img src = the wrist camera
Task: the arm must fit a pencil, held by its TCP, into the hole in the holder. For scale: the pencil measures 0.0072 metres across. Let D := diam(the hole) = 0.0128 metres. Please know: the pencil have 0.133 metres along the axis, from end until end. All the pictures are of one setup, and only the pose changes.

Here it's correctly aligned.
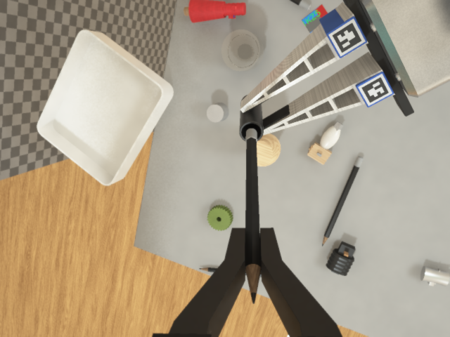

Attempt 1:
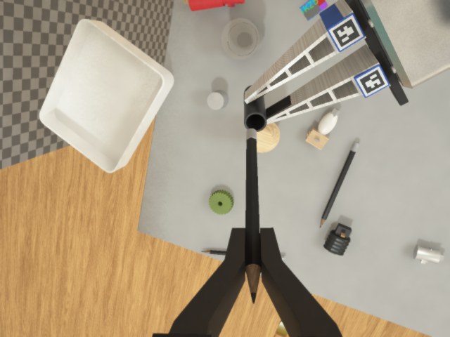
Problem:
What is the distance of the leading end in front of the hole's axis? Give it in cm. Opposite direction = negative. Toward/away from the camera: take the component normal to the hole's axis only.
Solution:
+0.17
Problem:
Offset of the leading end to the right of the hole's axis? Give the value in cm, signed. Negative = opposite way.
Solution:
-0.32

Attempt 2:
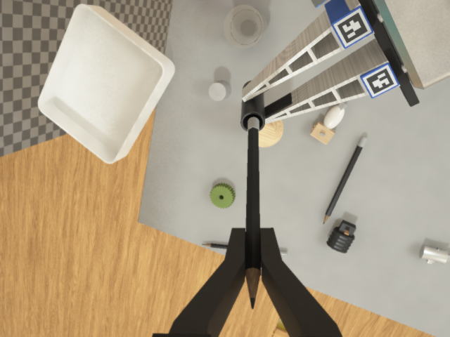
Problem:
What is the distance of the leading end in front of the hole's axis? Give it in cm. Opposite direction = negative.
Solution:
+0.21
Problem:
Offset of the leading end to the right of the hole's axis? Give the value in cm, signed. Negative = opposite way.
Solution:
+0.04

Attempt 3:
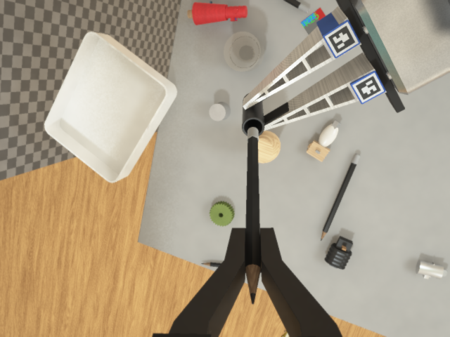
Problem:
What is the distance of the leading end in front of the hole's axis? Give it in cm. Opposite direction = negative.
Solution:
+0.60
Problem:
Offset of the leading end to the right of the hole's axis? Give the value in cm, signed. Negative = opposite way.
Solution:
-0.03

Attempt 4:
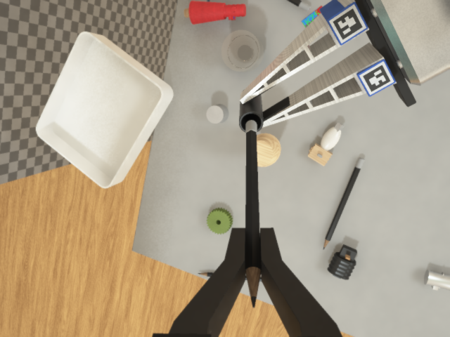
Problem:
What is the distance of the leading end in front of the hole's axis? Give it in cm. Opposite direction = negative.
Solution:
-0.08
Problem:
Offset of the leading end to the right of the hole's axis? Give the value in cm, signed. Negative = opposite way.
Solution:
+0.01

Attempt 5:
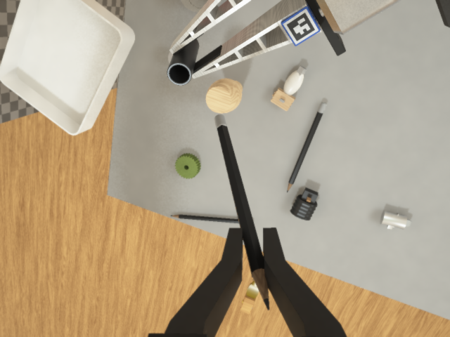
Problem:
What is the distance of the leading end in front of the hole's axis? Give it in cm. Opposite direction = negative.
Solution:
-1.46
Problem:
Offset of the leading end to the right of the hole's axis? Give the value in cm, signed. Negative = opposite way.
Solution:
+3.08

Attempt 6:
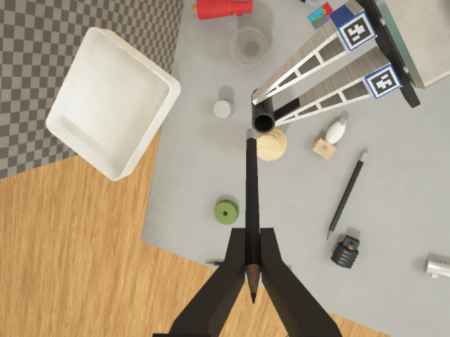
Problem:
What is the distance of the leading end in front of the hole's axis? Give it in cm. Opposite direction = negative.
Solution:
-0.01
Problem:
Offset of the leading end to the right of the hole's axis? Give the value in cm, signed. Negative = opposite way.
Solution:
-0.84

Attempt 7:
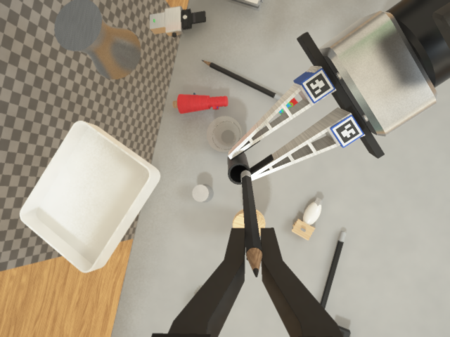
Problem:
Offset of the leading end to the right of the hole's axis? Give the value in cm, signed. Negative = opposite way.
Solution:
+0.45
